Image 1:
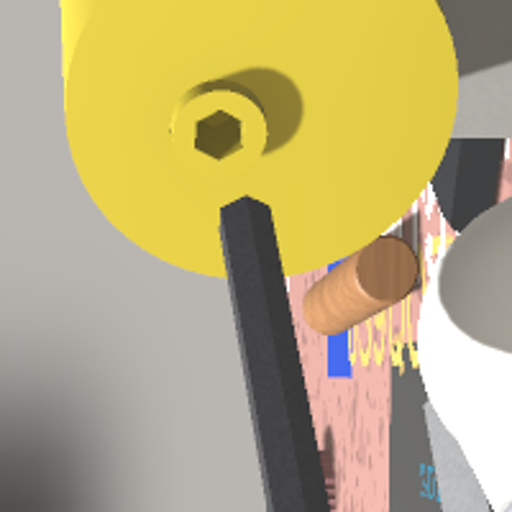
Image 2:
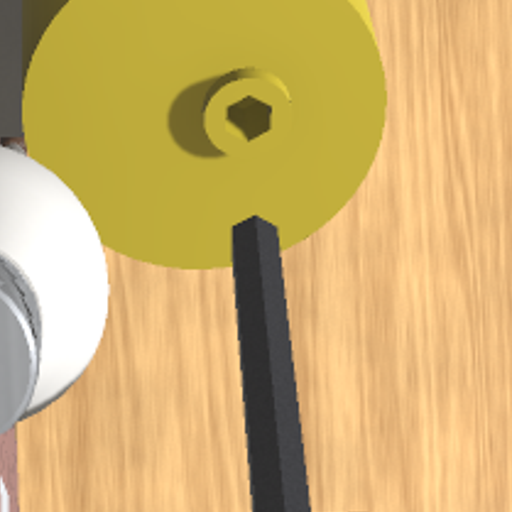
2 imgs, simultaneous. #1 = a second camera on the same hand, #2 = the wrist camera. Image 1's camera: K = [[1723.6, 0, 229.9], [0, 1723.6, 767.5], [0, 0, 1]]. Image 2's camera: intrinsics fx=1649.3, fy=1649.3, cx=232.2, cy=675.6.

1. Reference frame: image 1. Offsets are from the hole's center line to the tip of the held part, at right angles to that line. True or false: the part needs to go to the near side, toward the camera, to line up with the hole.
False
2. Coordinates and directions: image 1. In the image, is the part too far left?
No
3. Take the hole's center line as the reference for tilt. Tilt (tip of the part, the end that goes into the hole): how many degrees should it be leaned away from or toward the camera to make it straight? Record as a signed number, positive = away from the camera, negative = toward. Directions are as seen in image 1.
5.7°
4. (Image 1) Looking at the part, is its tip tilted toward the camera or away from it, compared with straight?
toward
